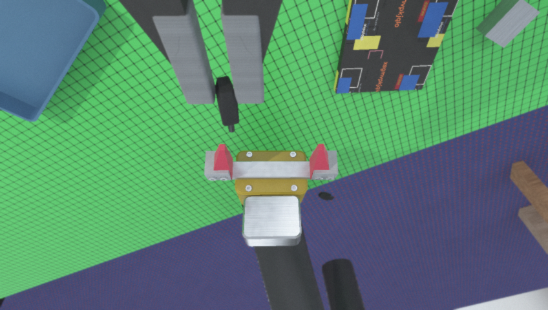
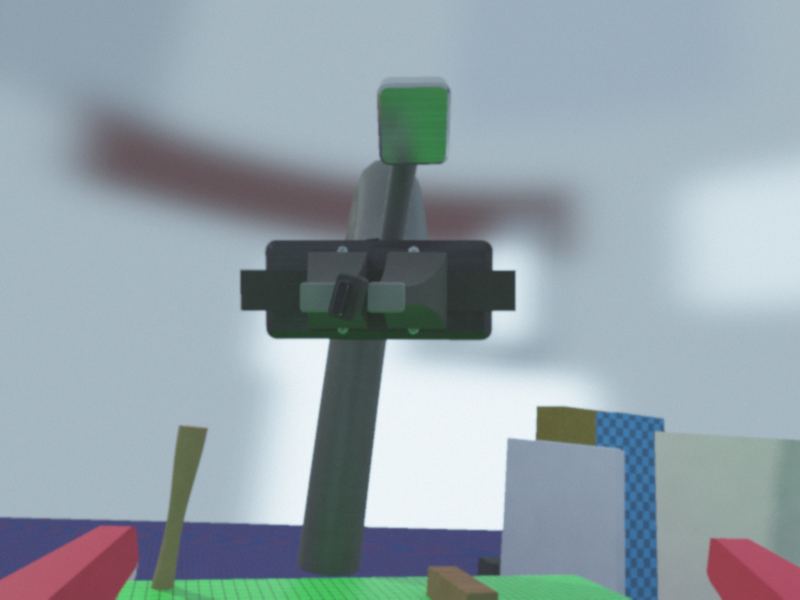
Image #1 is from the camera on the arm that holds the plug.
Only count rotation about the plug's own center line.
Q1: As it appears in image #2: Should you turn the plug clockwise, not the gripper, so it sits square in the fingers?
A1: No

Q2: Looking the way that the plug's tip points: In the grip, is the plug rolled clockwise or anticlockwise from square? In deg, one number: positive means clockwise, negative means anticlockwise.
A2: -15

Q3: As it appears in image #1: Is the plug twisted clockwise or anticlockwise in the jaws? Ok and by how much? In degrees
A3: Anticlockwise, 15 degrees

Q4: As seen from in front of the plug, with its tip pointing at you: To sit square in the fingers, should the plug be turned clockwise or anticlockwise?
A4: Anticlockwise
